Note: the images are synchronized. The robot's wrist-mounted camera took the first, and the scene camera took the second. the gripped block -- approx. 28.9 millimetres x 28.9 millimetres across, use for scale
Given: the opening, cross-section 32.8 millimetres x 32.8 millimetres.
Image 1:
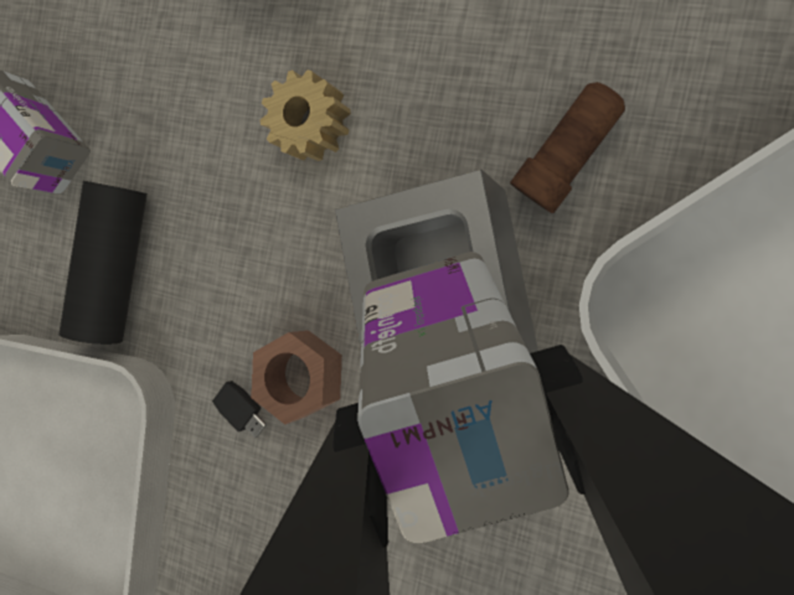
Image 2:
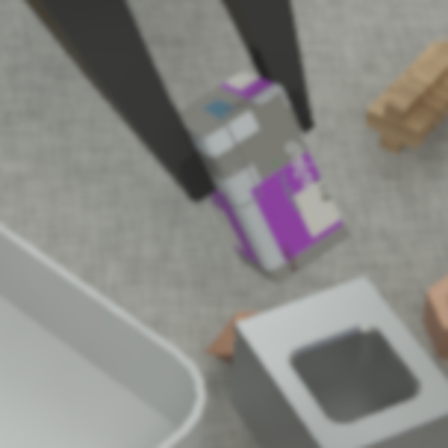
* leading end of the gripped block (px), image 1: (436, 320)
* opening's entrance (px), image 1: (422, 271)
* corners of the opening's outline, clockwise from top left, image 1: (367, 233), (460, 210), (480, 311), (385, 330)
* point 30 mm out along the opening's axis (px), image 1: (389, 267)
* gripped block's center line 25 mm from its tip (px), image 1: (447, 370)
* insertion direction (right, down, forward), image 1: [0.34, 0.00, 0.94]
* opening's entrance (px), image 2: (354, 373)
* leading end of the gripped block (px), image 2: (294, 247)
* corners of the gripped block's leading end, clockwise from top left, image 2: (237, 259), (310, 211), (353, 235), (277, 285)
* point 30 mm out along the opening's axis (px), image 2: (362, 312)
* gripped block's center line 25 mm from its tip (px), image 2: (262, 182)
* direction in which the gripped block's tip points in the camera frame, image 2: [0.45, 0.81, 0.38]
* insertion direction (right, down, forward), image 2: [0.04, 0.71, 0.70]
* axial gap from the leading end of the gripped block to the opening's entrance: 50.8 mm
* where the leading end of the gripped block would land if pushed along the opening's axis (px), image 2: (284, 352)
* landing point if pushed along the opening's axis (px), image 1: (482, 315)

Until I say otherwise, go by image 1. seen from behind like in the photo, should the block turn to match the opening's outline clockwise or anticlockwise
clockwise

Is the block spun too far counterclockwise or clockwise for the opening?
Counterclockwise

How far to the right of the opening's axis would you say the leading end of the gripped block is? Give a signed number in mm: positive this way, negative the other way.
19.8

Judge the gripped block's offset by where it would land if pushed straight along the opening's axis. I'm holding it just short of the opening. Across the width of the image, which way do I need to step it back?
To the left.

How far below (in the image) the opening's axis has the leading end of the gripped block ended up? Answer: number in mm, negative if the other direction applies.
14.1

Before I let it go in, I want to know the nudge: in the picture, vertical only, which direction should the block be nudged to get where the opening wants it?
Up

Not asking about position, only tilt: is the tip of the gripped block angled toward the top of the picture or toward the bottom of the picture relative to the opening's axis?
up

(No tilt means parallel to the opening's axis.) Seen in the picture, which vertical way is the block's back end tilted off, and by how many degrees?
Down, 22°
